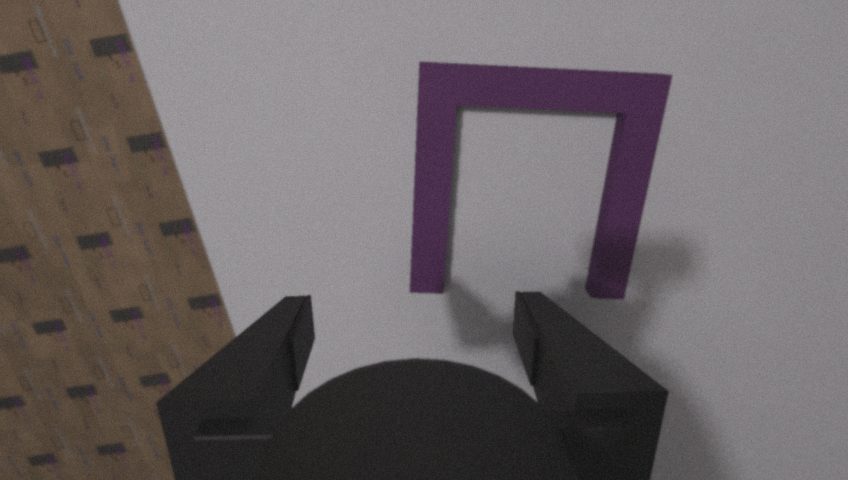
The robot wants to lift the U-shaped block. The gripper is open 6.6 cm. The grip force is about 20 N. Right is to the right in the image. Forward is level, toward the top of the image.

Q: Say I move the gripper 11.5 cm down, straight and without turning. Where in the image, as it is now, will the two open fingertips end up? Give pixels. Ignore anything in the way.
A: (351, 208) and (473, 206)

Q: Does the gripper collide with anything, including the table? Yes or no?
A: No

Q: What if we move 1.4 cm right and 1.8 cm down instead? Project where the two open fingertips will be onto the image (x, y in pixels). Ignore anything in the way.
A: (361, 290) and (542, 287)

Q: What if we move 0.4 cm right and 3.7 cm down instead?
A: (341, 268) and (506, 265)

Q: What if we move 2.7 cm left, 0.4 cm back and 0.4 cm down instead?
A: (237, 323) and (432, 319)

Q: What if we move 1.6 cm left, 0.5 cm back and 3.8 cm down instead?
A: (290, 281) and (454, 278)
